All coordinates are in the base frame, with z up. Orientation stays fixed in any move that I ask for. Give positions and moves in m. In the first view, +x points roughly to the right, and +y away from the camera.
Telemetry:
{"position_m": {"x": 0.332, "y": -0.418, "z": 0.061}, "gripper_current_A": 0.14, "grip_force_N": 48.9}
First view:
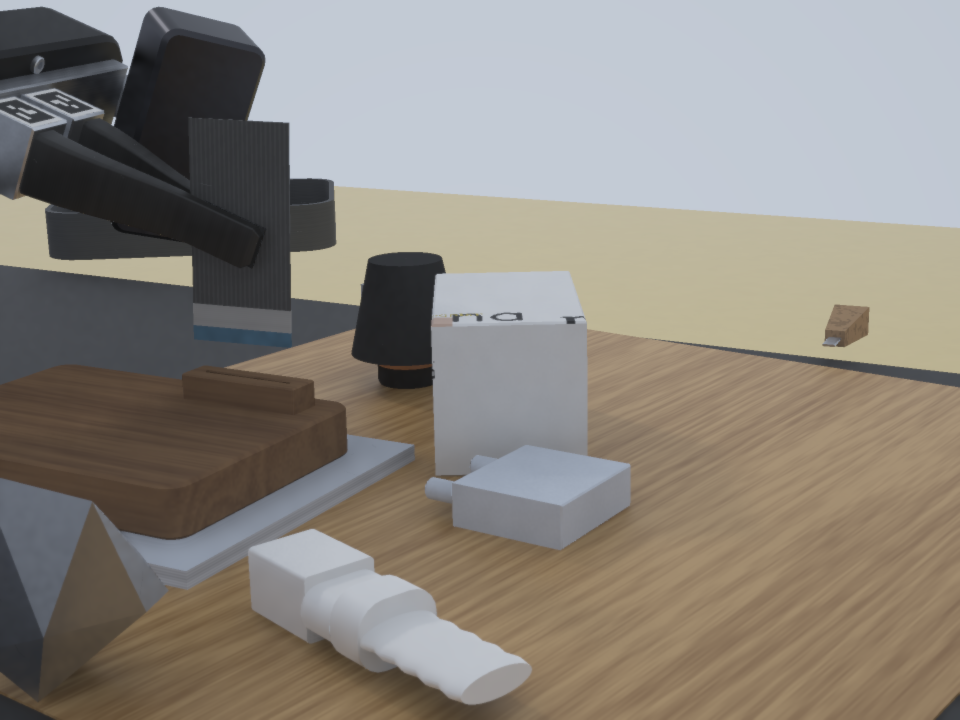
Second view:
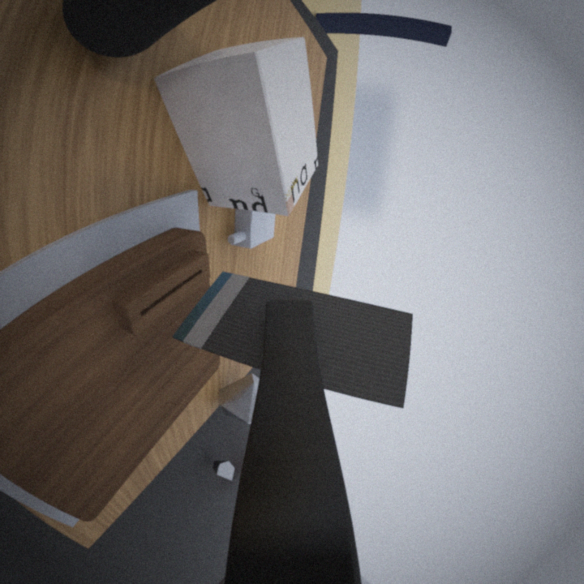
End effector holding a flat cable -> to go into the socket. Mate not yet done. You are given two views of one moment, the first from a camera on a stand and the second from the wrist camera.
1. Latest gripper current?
0.14 A
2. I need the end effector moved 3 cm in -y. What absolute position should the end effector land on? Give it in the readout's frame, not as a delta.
{"x": 0.332, "y": -0.448, "z": 0.061}
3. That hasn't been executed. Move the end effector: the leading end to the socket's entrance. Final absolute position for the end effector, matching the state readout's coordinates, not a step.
{"x": 0.332, "y": -0.417, "z": 0.051}
